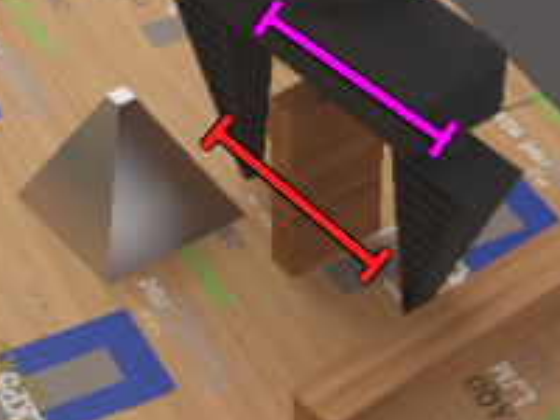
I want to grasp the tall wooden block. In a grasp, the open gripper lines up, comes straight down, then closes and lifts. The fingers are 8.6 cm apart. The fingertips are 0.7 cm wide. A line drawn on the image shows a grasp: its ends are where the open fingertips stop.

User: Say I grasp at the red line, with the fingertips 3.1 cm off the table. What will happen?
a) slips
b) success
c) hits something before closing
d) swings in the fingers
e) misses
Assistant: b
